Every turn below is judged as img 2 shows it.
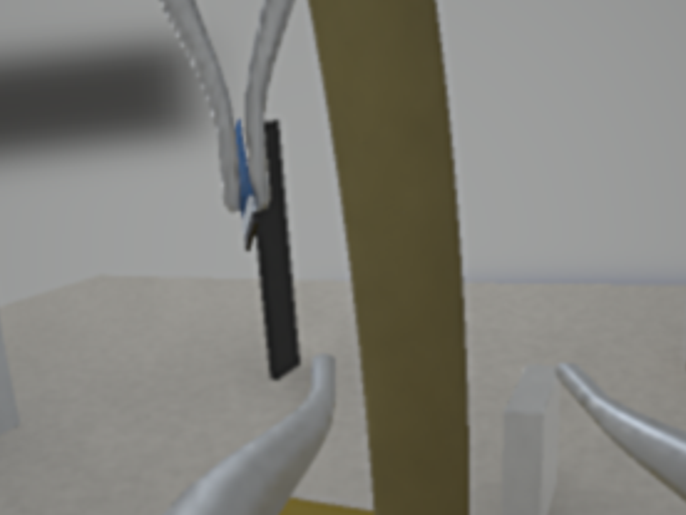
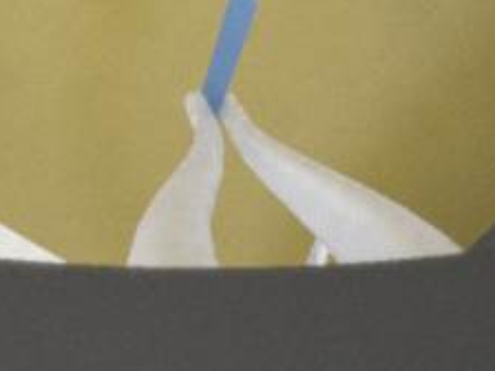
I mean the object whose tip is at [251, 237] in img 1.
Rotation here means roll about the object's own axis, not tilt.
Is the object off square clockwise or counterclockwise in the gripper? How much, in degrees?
counterclockwise, 17°

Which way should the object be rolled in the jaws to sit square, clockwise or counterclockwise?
clockwise

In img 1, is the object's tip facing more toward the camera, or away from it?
toward
